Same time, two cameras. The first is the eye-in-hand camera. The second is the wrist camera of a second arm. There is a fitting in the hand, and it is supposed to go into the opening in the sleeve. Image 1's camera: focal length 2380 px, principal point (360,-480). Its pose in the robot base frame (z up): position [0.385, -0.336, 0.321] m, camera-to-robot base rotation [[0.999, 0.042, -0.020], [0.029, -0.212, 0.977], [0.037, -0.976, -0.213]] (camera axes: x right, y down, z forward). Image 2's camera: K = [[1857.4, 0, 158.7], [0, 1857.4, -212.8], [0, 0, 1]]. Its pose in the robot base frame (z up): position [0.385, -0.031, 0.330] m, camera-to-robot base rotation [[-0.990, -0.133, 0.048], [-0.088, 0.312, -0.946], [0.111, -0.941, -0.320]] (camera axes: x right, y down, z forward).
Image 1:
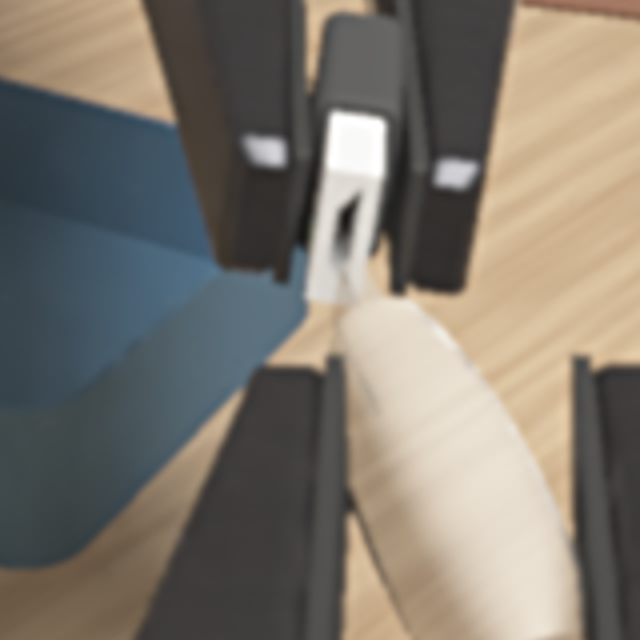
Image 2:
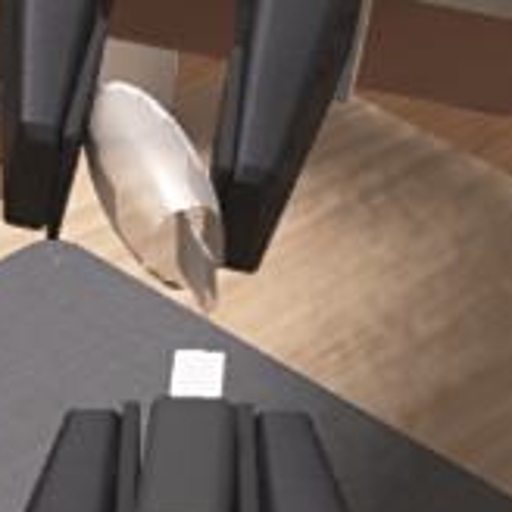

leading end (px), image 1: (341,289)
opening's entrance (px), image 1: (343,237)
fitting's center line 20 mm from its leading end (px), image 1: (436,478)
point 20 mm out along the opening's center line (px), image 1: (332,394)
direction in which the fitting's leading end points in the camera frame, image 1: [-0.31, -0.32, 0.90]
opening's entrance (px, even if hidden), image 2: (199,410)
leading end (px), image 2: (211,285)
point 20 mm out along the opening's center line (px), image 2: (212,288)
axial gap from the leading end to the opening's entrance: 13.6 mm
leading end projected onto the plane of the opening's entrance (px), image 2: (202,368)
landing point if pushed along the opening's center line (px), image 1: (348,189)
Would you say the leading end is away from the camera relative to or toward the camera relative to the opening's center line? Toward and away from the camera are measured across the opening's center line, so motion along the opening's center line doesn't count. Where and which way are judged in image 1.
toward
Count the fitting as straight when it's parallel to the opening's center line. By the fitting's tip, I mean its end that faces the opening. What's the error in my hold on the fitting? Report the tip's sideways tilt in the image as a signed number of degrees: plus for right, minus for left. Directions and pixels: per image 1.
-20.1°
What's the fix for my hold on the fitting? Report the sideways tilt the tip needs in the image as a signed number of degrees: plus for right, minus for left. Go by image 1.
20.1°
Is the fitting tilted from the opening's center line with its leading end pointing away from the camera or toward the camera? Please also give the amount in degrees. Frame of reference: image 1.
3.6° toward
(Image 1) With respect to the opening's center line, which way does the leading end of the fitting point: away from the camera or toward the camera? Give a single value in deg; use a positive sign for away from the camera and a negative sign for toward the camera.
-3.6
